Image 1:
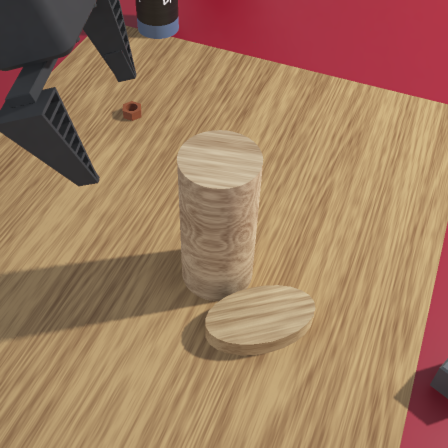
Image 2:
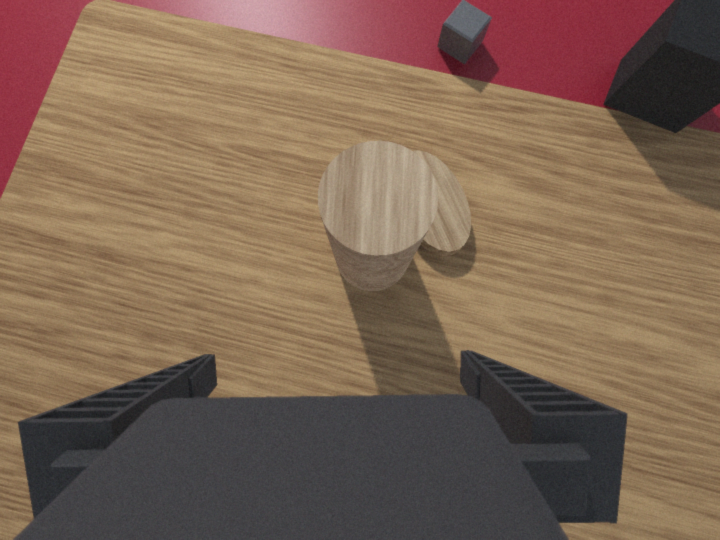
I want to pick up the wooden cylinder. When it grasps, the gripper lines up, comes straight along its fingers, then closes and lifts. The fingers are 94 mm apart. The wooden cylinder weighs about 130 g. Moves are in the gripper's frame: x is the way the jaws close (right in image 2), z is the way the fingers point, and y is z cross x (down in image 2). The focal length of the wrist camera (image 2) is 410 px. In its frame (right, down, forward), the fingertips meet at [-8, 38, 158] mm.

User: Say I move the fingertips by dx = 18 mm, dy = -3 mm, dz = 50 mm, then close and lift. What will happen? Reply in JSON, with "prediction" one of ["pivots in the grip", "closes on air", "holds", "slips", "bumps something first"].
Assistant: {"prediction": "closes on air"}
